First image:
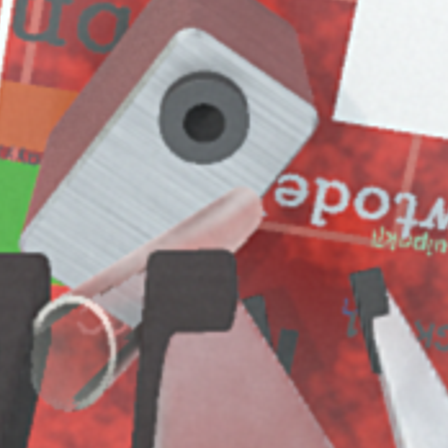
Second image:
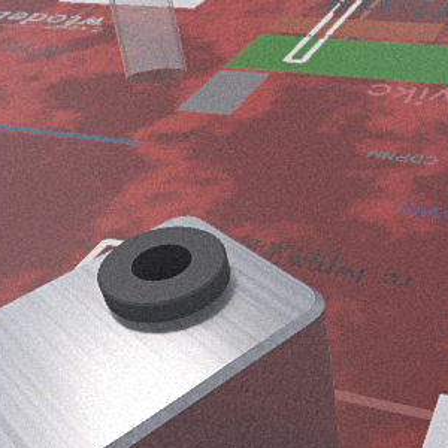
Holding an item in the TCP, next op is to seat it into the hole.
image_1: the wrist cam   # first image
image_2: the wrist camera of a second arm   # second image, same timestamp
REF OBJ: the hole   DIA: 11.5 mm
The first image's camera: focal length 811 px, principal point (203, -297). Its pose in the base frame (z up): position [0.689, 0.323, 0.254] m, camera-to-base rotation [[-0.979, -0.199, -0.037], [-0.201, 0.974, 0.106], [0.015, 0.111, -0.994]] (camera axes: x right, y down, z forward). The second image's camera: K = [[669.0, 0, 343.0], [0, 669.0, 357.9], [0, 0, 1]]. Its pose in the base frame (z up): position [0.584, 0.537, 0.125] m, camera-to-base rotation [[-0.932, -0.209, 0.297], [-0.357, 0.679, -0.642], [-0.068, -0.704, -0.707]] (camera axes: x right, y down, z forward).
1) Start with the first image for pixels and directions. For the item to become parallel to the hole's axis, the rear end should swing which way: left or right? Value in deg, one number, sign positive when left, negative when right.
-10
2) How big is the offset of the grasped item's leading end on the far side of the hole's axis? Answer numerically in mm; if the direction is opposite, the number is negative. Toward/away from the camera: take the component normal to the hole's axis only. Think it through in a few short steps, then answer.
The first image: tip at (242, 210), hole at (204, 123)
The second image: tip at (157, 76), hole at (161, 262)
Let g be the gap along the axis, d the offset away from the first image's camera, and s the offset to the right in the first image
s ≈ 8.1 mm
In the first image it looks 17.6 mm out along the axis: 0.56 g + 0.83 d - 0.02 s = 17.6
In the second image it looks 27.0 mm out along the axis: 0.83 g - 0.5 d - 0.26 s = 27.0
Solving: g = 34.1 mm, d = -1.6 mm
Answer: -1.6
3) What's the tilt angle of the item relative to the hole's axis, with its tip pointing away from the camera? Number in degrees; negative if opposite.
33
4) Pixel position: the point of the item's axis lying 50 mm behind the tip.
(199, 245)
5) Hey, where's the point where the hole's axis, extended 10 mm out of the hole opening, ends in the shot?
(204, 147)
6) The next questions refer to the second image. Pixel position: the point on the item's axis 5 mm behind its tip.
(150, 42)
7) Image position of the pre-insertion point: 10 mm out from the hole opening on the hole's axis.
(147, 217)
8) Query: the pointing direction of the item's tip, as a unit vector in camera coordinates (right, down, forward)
[0.17, 0.97, 0.19]
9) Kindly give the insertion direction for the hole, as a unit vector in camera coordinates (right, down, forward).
[0.07, 0.70, 0.71]
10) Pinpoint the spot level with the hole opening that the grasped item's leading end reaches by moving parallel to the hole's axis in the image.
(205, 257)
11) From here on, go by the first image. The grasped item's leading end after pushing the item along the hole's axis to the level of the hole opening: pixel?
(234, 116)
